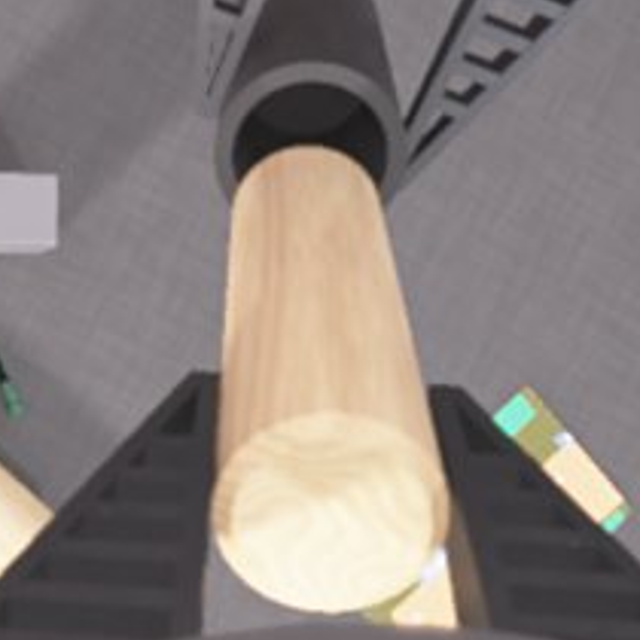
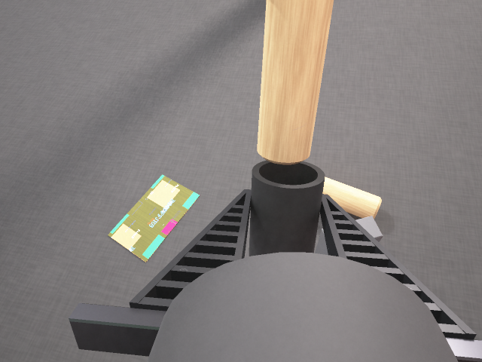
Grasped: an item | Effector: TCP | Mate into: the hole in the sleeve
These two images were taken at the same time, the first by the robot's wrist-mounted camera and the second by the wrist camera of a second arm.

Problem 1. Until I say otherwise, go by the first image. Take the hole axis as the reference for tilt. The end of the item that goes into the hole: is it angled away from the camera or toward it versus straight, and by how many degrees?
Away from the camera, 4°

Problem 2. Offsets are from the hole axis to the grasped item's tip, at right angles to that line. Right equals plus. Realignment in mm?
1 mm

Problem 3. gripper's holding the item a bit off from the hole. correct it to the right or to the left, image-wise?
to the right

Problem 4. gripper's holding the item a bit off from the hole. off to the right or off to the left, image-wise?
to the left

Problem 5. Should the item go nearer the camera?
Yes

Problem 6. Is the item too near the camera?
No

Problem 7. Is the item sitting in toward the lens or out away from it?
out
